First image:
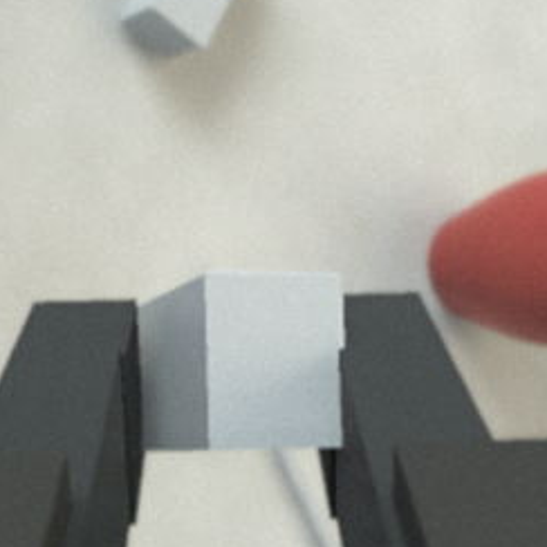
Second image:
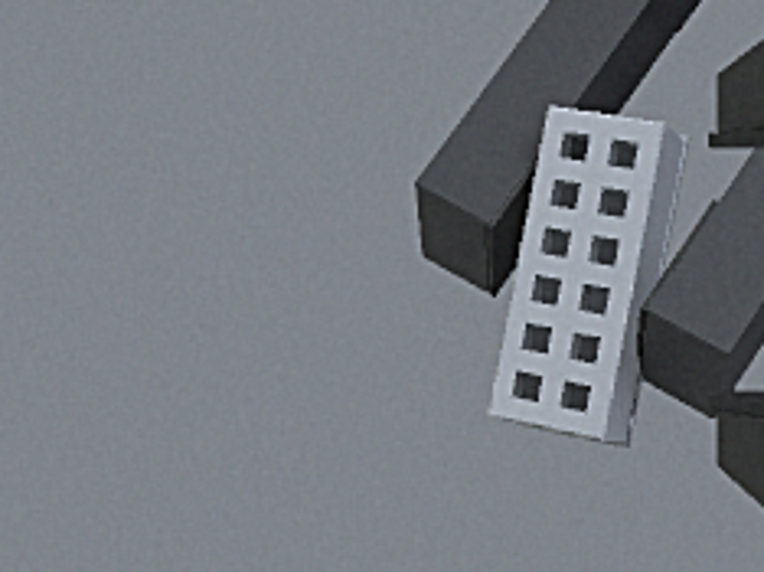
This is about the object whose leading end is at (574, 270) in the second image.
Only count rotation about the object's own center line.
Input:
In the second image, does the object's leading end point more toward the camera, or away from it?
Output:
Toward

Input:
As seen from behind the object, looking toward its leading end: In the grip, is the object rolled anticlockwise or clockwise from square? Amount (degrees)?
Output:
18.0 degrees clockwise

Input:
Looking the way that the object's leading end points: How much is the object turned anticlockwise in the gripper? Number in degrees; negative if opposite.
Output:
-18.0

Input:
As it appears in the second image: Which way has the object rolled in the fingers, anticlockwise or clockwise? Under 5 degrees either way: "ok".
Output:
Anticlockwise
